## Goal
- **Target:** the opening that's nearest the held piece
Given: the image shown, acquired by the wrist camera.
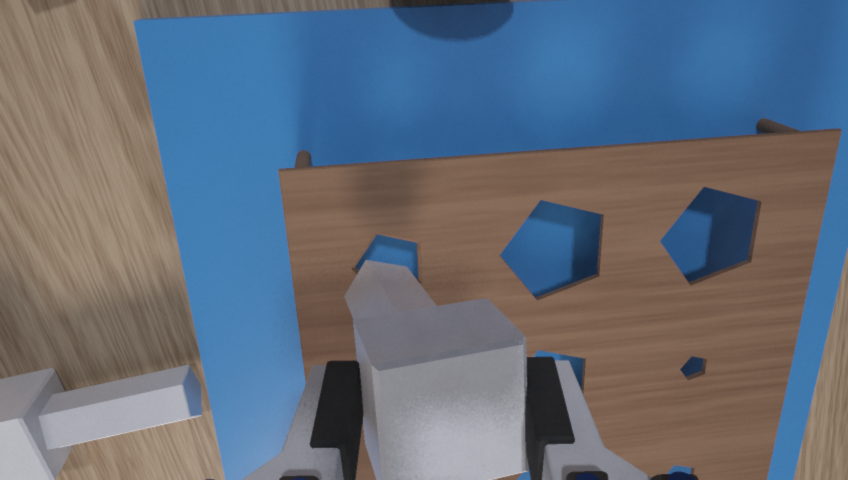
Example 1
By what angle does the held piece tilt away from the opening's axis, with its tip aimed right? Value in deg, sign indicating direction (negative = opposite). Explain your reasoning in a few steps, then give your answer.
Tip at (379, 290)
50 mm back along its center line: (422, 365)
If it were straight, that would be at (393, 391)
The difference has a component of 32.9 px right
At about 4.39 px/mm, that's 32.9 / 4.39 = 7.5 mm
Its back end leans asin(7.5 / 50) = 9° that way, so its tip points left
Final answer: -9
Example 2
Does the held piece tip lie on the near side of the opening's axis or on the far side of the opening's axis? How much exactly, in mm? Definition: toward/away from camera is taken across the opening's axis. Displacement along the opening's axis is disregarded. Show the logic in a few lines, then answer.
Tip at (379, 290), opening at (390, 265)
Gap along the axis ≈ 12.0 mm
Pushed straight in, it lands at (377, 272)
Its miss has a component of 5.3 px to the far side
Scale that way ≈ 2.84 px/mm
Offset = 5.3 / 2.84 = 1.9 mm
Final answer: 1.9 mm to the far side
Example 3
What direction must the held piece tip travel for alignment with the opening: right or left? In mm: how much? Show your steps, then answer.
Tip at (379, 290), opening at (390, 265)
Gap along the axis ≈ 12.0 mm
Pushed straight in, it lands at (377, 272)
Its miss has a component of 14.1 px left
Scale that way ≈ 3.17 px/mm
Offset = 14.1 / 3.17 = 4.4 mm
Final answer: 4.4 mm right
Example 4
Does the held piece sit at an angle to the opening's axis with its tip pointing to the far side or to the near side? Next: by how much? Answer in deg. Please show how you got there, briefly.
If it were straight, the held piece would be seen about 28° from end-on
It's seen about 23° from end-on
Its back end leans 28 - 23 = 5° to the near side, so its tip points to the far side
Final answer: 5 degrees to the far side
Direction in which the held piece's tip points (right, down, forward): [-0.26, -0.25, 0.93]
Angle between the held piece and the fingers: 21 degrees
